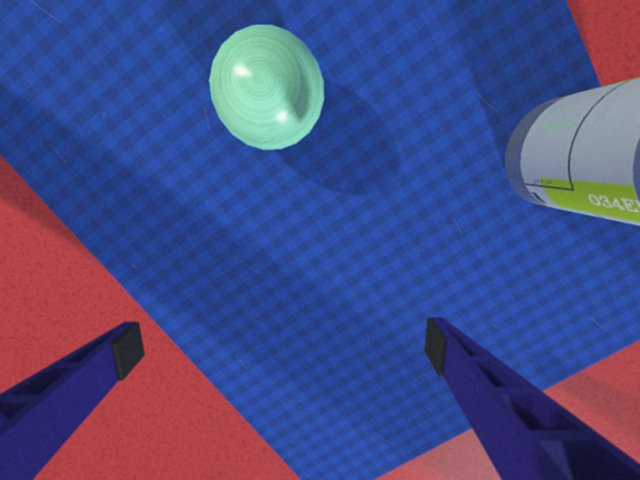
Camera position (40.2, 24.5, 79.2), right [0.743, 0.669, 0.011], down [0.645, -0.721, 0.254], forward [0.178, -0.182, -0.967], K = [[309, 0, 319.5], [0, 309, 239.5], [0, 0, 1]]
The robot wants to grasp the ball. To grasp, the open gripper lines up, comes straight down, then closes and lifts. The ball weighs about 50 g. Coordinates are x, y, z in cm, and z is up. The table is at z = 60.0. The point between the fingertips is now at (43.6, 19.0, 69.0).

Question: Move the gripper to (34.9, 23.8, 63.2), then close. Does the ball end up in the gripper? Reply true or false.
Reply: true

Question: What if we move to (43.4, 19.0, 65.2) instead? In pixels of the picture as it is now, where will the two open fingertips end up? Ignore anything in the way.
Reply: (182, 292) and (396, 289)

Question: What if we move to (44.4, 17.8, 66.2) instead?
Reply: (175, 331) and (398, 328)

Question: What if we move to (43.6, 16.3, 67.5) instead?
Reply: (127, 358) and (369, 355)

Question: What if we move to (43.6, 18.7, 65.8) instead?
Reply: (176, 304) and (397, 301)

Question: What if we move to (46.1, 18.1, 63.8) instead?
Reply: (223, 322) and (413, 319)

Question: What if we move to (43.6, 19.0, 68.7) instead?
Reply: (148, 333) and (422, 329)

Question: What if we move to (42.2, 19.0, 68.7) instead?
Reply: (115, 311) and (396, 307)
